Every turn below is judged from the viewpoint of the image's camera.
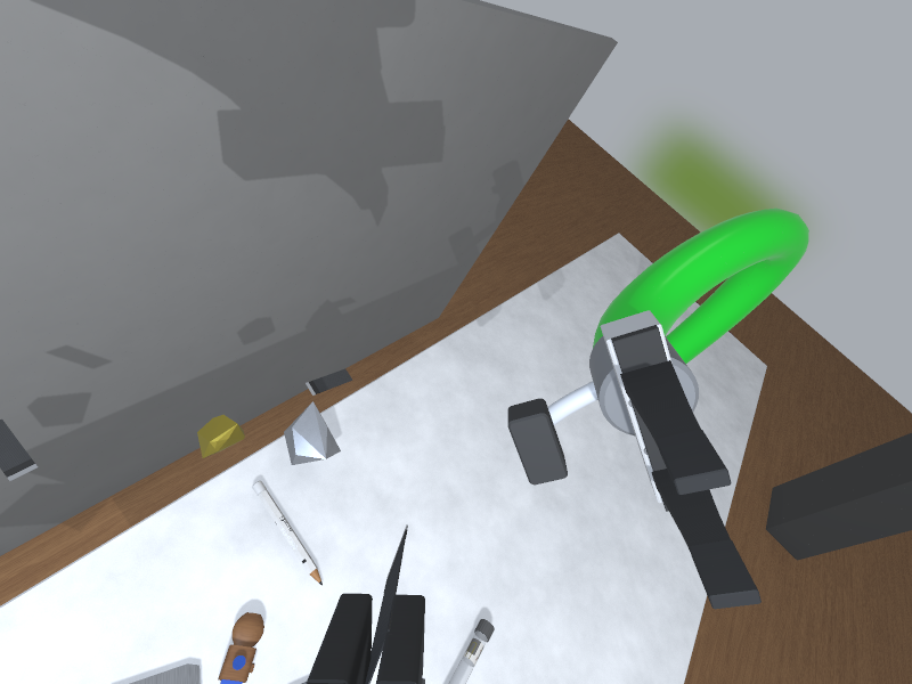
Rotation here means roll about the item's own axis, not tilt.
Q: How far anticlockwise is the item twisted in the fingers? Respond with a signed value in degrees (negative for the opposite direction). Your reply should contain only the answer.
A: -19
